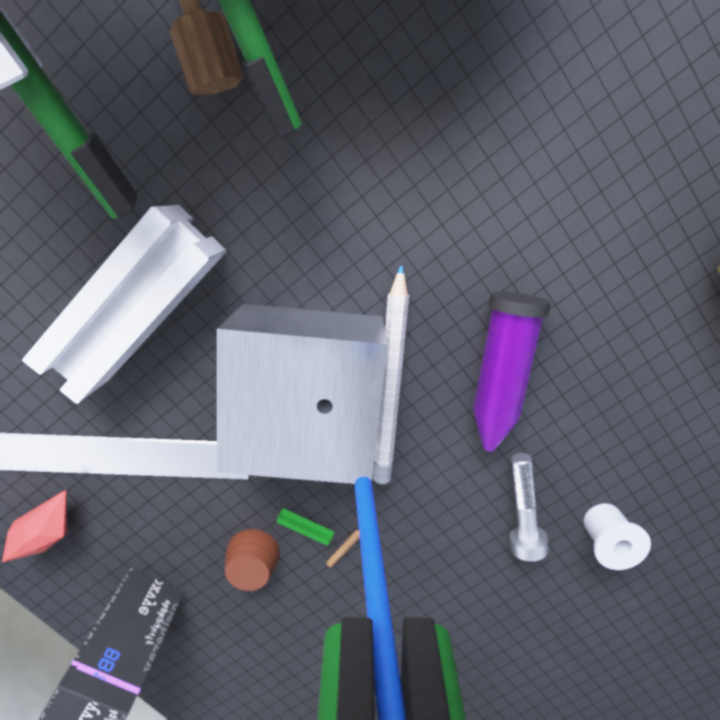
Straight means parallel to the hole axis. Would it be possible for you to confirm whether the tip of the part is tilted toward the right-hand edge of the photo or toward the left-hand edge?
It is tilted toward the left-hand edge.
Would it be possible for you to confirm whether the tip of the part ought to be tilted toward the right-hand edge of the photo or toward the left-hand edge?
It ought to be tilted toward the right-hand edge.
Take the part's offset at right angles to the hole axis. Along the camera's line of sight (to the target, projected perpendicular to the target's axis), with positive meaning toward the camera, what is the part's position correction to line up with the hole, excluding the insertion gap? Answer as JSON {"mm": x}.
{"mm": -4.4}
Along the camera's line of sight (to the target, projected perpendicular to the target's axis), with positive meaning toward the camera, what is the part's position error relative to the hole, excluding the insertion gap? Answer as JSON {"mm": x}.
{"mm": 4.4}
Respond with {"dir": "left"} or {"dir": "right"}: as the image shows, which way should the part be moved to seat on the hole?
{"dir": "left"}
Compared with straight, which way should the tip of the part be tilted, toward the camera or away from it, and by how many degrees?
Away from the camera, 4°
